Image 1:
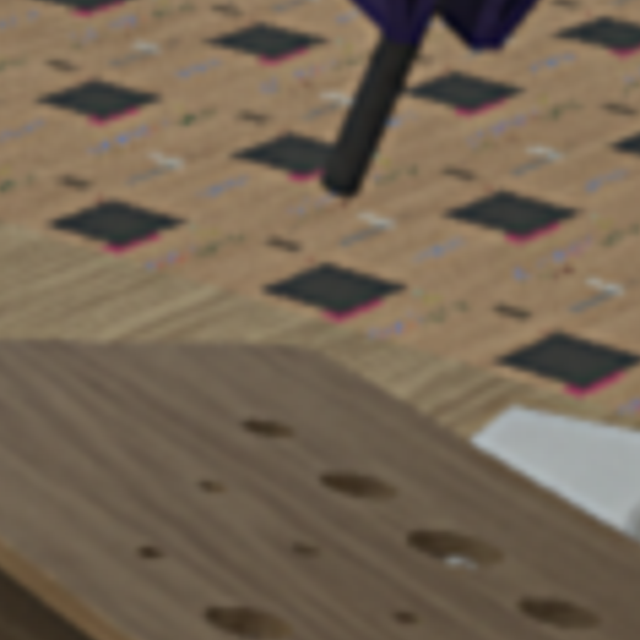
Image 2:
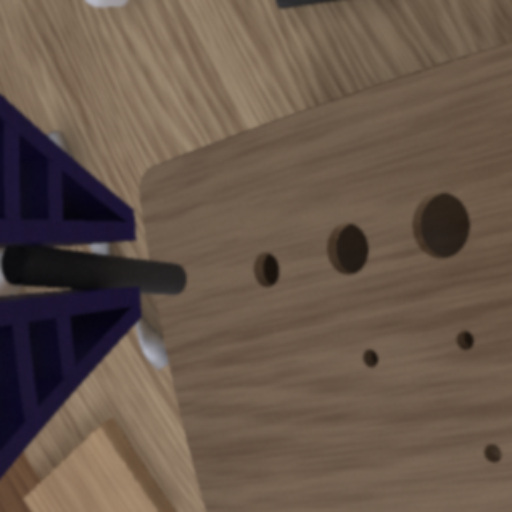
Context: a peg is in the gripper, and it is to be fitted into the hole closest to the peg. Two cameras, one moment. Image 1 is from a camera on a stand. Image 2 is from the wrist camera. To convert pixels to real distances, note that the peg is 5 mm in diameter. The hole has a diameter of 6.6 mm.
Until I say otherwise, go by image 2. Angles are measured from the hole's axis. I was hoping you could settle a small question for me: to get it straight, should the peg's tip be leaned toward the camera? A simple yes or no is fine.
Yes
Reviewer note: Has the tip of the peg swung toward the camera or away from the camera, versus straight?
The tip has swung 15° away from the camera.
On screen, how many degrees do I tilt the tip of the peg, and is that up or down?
5°, up
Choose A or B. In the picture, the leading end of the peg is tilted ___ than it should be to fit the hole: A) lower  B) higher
A
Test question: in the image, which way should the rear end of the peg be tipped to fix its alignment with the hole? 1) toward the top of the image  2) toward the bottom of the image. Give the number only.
2
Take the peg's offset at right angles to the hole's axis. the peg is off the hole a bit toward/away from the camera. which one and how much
toward, 6 mm
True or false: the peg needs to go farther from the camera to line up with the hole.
True
